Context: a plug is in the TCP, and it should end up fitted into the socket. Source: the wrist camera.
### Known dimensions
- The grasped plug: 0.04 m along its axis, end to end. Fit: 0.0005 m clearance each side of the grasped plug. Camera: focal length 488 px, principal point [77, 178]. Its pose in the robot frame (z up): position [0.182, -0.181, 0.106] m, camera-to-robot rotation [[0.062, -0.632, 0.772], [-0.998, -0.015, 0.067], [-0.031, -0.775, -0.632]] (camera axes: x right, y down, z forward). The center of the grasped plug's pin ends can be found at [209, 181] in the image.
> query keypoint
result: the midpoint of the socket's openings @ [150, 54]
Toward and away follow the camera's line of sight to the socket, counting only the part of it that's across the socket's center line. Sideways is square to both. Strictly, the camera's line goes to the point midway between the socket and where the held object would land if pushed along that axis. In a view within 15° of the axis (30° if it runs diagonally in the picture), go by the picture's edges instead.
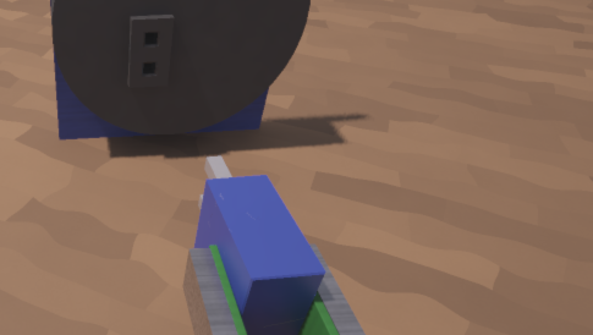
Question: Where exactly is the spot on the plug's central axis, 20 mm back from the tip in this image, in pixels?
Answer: [236, 239]

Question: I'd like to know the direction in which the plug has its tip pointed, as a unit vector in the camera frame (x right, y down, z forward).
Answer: [-0.08, -0.63, 0.77]

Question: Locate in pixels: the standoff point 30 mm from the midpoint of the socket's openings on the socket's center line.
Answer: [165, 94]

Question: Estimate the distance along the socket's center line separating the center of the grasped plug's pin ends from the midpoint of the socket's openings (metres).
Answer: 0.0782

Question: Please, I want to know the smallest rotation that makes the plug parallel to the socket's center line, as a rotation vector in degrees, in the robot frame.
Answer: [0, 0, -2]

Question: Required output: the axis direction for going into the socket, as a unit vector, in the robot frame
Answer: [0.99, 0.11, 0.00]

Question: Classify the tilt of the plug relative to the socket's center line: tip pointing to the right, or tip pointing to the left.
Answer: left

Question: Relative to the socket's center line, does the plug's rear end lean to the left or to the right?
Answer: right

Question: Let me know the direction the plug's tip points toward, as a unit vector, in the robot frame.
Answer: [0.99, 0.14, 0.00]

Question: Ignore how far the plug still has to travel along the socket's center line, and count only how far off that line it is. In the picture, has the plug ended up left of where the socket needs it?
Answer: No

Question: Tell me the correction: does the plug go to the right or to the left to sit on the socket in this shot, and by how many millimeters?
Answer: To the left, 2.1 millimeters

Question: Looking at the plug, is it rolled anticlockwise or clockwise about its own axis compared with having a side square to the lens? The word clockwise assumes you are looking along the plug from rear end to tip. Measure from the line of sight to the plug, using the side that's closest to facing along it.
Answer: clockwise

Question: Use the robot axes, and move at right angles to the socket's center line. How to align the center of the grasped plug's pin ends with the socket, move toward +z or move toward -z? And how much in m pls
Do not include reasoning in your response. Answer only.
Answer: 0.0023 m -z

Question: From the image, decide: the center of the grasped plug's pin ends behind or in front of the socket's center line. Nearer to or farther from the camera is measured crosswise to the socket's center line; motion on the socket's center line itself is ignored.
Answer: in front

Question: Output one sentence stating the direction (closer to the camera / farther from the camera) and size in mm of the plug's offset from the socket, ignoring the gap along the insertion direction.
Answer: The plug is 1.5 mm closer to the camera.
